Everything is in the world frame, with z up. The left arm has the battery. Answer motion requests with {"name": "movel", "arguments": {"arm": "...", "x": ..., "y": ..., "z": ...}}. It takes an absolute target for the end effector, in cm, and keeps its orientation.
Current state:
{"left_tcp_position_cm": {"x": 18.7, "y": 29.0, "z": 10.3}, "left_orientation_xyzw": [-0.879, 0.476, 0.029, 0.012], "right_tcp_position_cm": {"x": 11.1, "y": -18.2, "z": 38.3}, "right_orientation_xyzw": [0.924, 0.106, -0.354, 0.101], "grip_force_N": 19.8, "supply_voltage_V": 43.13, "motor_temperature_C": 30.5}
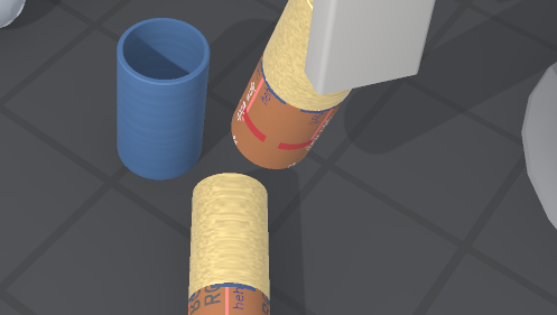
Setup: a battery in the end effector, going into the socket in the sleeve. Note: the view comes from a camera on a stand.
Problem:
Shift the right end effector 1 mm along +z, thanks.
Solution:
{"name": "movel", "arguments": {"arm": "right", "x": 11.1, "y": -18.2, "z": 38.4}}
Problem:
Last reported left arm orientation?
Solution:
[-0.879, 0.476, 0.029, 0.012]
